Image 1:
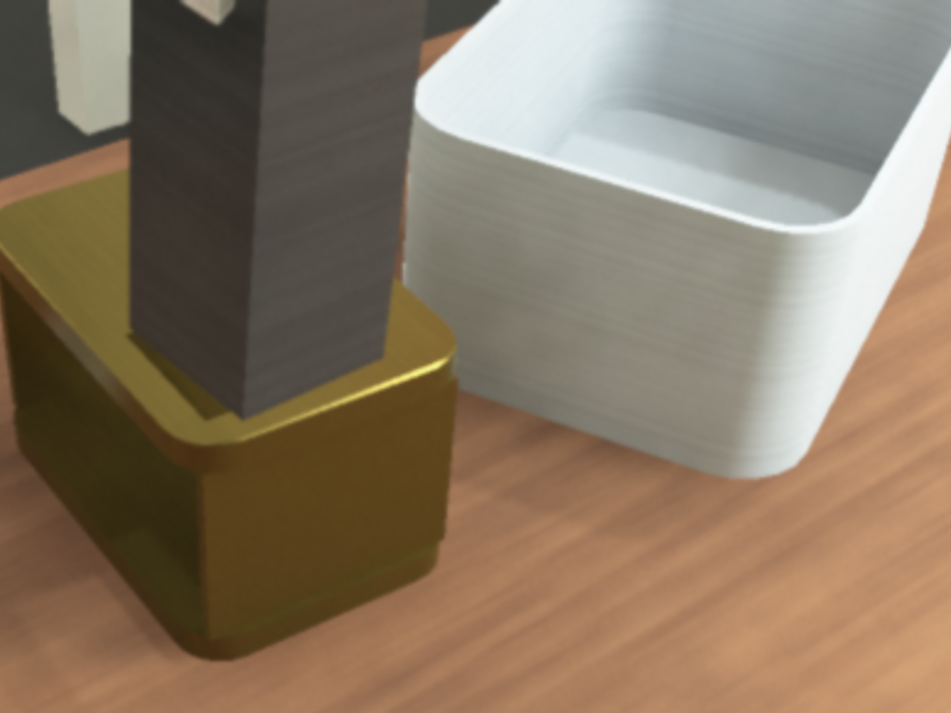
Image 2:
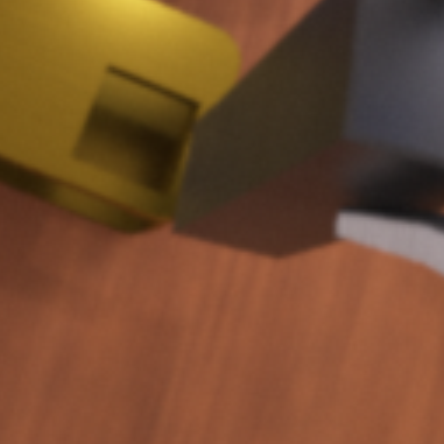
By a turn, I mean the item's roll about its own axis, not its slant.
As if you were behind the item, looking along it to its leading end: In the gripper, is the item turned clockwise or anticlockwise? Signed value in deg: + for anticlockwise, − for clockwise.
-16
